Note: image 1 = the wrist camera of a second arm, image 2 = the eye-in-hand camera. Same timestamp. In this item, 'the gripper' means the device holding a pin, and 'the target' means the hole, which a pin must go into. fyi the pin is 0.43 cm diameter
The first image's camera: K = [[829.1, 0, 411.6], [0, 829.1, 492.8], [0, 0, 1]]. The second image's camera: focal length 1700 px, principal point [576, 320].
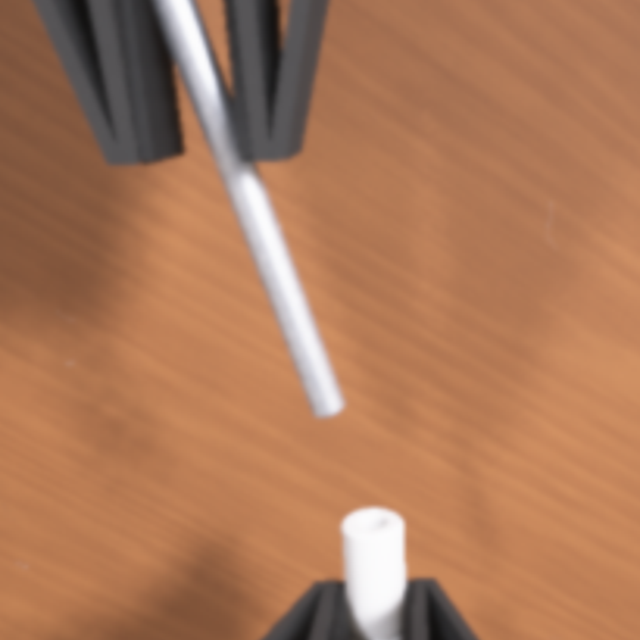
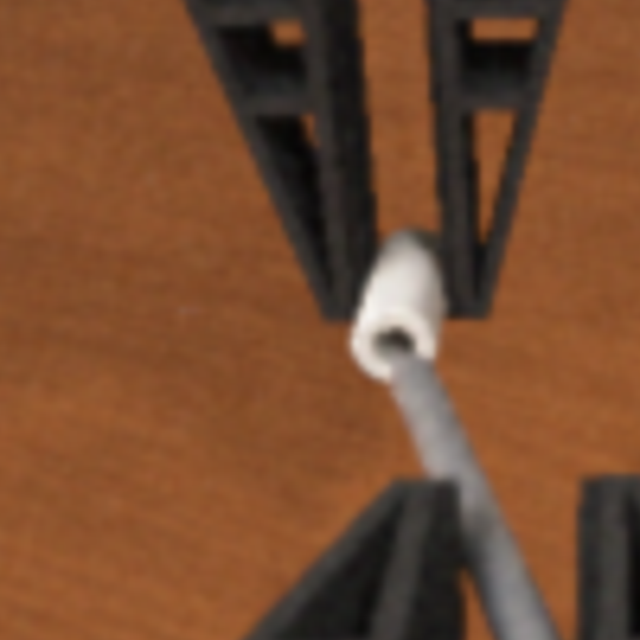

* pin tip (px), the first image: [330, 412]
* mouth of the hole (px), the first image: [372, 521]
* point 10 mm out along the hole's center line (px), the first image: [369, 457]
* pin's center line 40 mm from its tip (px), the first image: [198, 66]
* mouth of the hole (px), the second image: [394, 347]
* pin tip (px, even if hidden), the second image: [411, 372]
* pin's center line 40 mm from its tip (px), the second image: [512, 605]
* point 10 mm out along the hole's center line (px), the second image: [382, 392]
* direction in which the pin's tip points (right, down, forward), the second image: [-0.26, -0.38, 0.89]
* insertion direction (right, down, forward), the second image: [0.01, -0.42, 0.91]
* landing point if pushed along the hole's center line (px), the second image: [430, 287]
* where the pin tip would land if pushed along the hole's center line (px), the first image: [339, 545]

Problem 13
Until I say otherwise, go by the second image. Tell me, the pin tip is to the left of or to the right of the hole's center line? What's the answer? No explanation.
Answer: right

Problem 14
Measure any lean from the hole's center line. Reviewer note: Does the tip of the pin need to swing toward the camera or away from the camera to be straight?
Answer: The tip needs to swing 6° toward the camera.

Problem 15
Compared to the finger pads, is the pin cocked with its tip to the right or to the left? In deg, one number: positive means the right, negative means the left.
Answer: -16

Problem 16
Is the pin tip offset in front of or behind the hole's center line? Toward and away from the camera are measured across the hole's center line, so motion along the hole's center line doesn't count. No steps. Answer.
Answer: in front

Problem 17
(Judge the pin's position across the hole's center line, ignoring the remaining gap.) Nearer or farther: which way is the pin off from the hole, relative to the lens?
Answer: Nearer

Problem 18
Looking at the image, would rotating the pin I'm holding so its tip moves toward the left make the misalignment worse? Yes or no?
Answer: Yes

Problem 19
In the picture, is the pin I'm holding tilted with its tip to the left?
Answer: Yes
